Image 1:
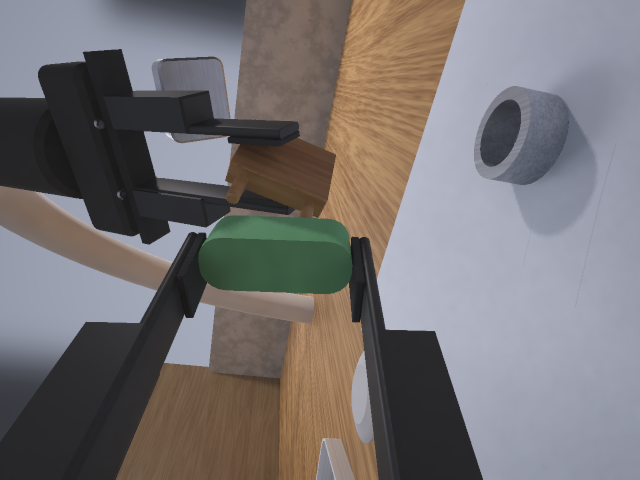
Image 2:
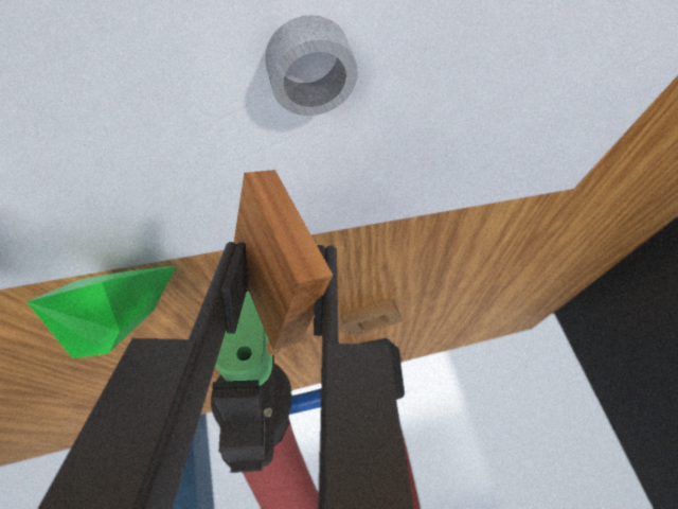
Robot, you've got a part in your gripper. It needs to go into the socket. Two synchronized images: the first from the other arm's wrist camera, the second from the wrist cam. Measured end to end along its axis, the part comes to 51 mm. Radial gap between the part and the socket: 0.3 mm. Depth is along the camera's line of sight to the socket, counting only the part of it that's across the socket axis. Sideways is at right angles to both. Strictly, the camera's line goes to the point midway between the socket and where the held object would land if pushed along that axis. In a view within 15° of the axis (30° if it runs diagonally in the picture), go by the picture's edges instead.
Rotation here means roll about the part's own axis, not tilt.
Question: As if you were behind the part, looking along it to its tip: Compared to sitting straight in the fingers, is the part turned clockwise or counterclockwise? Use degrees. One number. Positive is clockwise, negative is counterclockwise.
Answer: -27
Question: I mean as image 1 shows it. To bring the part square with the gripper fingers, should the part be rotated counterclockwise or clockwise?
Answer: counterclockwise
